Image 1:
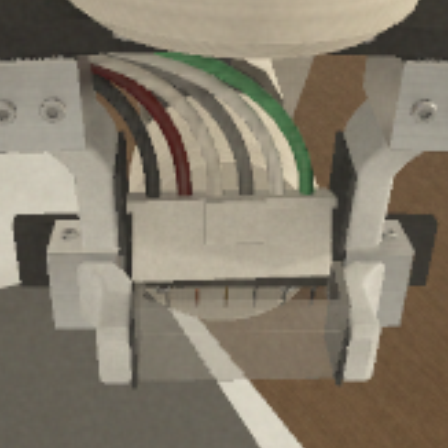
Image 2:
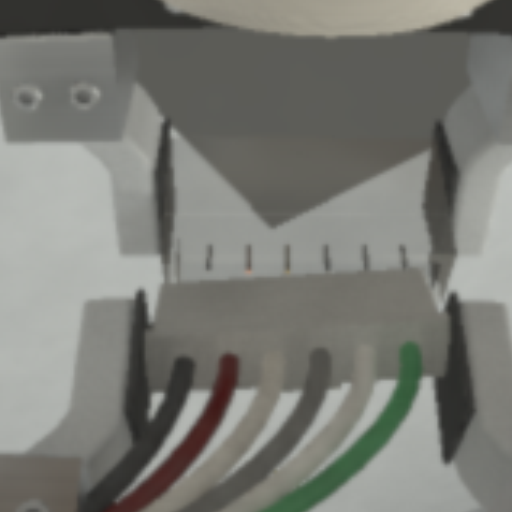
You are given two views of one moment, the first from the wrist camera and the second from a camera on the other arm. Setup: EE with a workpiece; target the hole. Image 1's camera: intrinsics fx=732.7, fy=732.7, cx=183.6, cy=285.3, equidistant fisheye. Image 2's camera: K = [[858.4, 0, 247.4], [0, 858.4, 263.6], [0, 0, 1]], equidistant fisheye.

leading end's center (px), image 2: [292, 299]
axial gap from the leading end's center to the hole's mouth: 3.4 mm
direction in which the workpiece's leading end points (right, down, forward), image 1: [0.01, 0.95, 0.32]
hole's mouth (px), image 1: [241, 283]
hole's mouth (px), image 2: [308, 279]
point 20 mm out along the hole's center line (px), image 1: [247, 207]
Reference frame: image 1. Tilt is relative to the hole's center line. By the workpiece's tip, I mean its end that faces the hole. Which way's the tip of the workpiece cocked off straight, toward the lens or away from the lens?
Toward
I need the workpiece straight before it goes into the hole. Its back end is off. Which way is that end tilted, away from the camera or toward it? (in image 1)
Away from the camera.
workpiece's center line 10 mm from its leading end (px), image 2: [295, 335]
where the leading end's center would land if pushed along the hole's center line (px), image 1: [229, 284]
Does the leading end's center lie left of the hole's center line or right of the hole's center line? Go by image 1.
left
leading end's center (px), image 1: [230, 272]
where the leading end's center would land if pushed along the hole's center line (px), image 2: [292, 281]
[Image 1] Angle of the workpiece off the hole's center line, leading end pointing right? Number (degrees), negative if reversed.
+3
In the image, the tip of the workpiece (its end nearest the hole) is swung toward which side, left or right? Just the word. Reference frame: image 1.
right
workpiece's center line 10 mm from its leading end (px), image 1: [231, 224]
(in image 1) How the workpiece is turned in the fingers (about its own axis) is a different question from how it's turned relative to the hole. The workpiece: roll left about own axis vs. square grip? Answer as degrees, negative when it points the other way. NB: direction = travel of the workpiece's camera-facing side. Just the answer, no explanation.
-4
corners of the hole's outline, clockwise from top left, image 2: [174, 261], [442, 261], [431, 296], [178, 296]
